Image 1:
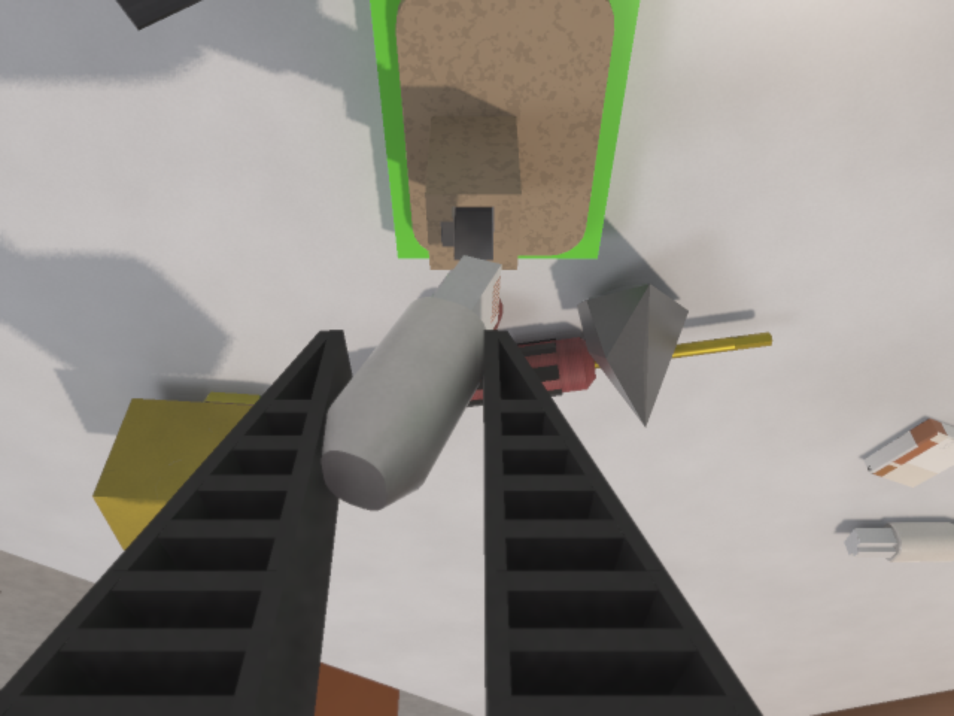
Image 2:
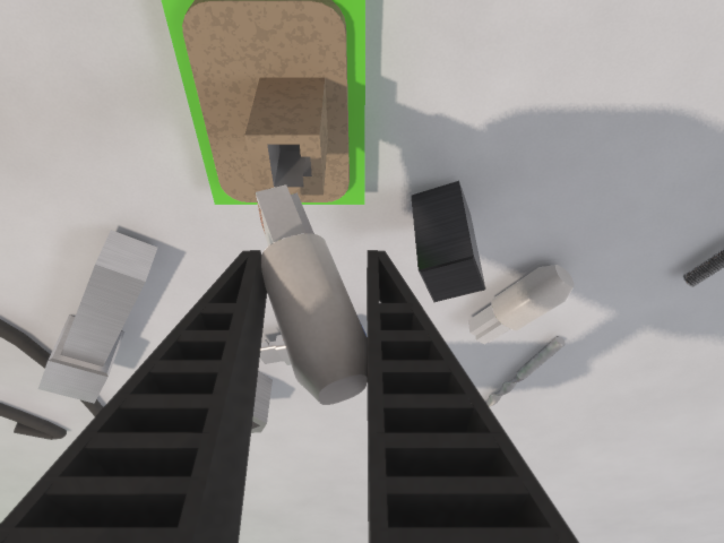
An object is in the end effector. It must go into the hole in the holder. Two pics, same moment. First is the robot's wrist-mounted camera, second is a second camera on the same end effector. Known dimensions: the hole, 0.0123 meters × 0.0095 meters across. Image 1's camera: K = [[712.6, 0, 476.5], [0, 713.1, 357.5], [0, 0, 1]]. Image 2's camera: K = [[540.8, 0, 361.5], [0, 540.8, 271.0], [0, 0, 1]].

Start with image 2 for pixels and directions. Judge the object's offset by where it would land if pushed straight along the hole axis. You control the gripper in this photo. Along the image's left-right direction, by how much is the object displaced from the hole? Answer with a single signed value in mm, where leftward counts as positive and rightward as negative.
+1 mm

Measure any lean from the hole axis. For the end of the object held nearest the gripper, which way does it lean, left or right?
right

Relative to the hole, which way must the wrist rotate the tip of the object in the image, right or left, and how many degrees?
Right, 22 degrees

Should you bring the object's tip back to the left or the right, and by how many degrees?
The right, 22°

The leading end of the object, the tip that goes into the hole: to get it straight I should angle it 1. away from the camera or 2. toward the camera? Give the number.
1

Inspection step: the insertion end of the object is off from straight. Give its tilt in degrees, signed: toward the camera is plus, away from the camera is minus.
3°
